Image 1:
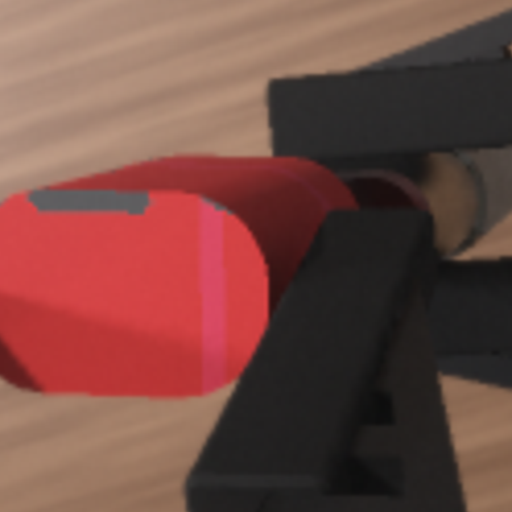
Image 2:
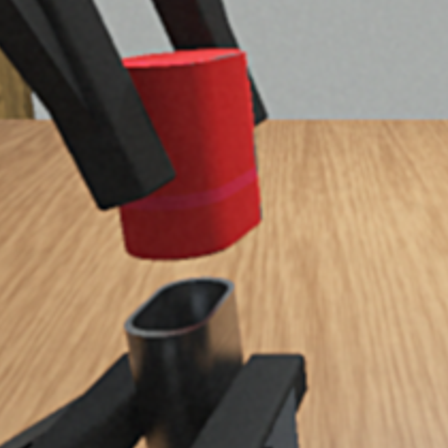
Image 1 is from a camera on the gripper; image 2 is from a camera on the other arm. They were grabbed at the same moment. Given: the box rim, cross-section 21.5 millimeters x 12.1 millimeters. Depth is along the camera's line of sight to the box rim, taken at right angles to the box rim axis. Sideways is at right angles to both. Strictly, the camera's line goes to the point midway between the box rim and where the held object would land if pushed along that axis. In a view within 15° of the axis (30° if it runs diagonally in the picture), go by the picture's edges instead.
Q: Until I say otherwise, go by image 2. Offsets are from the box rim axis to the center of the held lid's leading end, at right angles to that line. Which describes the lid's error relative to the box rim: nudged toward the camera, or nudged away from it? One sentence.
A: It's nudged away from the camera.
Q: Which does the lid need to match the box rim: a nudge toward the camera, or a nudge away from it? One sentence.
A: It needs a nudge toward the camera.
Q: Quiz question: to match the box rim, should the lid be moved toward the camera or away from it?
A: Toward it
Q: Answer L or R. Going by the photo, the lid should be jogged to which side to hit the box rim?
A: L
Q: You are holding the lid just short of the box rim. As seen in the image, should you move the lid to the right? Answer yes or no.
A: No
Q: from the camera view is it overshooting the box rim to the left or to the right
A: to the right
